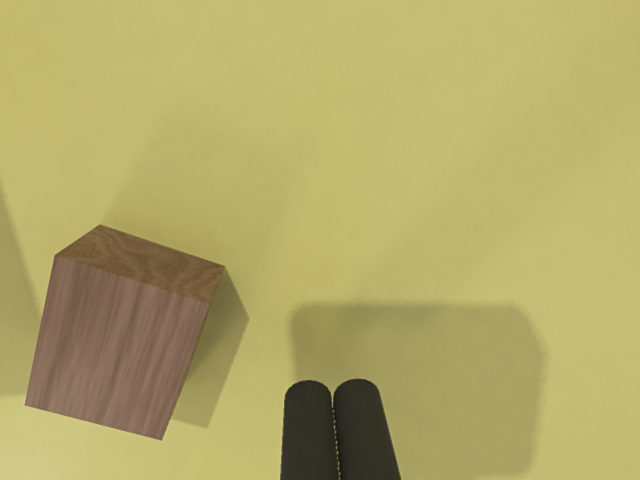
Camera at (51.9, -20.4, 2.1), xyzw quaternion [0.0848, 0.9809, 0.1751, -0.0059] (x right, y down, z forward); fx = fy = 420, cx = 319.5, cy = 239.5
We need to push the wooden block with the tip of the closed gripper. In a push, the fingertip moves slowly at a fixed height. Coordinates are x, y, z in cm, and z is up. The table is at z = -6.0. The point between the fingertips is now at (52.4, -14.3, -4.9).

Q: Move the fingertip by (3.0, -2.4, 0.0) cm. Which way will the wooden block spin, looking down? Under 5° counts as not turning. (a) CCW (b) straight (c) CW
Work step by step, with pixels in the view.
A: The push goes from (332, 400) to (156, 322).
In the view, it goes mostly left.
The center of mass is at (130, 331). Projected to the push's height, it's at (124, 340).
The push's line passes above the center of mass.
Pushing left, above the center of mass, turns it counterclockwise.
Answer: a

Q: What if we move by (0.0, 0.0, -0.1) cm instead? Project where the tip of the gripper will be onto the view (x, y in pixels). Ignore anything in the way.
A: (332, 398)

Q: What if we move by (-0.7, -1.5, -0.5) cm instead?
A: (354, 320)
